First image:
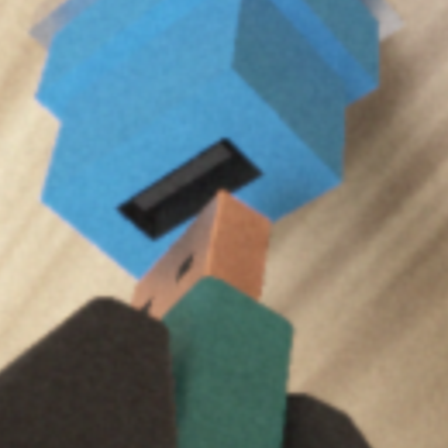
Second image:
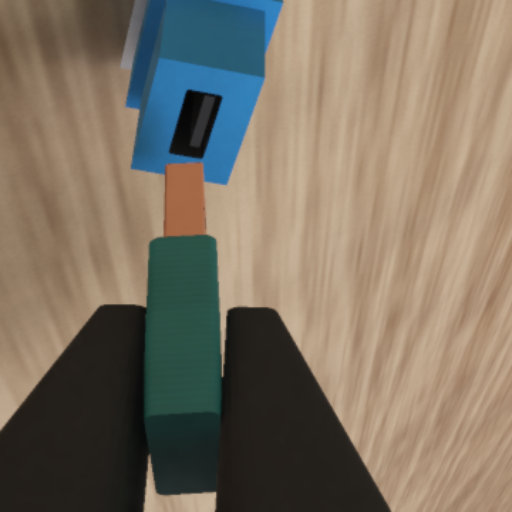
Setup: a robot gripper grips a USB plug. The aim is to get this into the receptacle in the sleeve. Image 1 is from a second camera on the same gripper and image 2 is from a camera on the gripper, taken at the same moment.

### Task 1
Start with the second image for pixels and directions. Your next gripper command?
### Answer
Swing the USB plug's tail end 3.9° to the left, pivoting on its tip. Turn it 14.4° clockwise, as seen from its tail end. Move the USB plug 2.6 mm toward the viewer. Then slide it straight in.

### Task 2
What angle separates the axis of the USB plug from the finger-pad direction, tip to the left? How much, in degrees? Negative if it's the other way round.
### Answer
4.8

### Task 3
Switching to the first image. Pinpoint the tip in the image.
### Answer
(201, 253)

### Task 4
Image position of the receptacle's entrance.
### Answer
(187, 191)

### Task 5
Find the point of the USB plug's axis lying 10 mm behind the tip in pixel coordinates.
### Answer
(182, 348)

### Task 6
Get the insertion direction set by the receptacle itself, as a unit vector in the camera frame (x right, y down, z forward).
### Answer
[0.06, -0.77, 0.64]

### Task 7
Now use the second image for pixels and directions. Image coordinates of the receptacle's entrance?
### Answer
(195, 125)

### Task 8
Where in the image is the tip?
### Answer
(186, 193)

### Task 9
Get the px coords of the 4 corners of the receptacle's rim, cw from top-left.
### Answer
(186, 88), (223, 95), (202, 159), (168, 153)

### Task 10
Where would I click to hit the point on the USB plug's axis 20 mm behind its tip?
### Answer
(186, 347)

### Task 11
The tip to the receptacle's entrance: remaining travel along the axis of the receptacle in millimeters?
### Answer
8.9 mm

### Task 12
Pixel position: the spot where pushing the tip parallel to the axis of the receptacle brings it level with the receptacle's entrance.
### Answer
(191, 139)

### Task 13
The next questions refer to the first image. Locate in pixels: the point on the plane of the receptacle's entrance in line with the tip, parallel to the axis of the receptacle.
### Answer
(212, 175)
